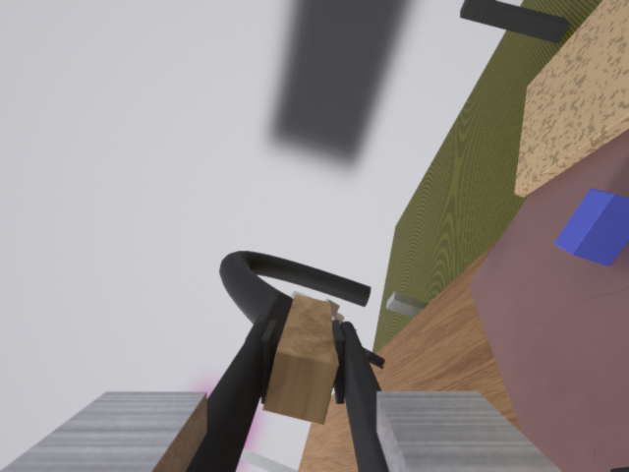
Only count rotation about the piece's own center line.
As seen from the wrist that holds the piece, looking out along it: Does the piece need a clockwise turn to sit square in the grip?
No
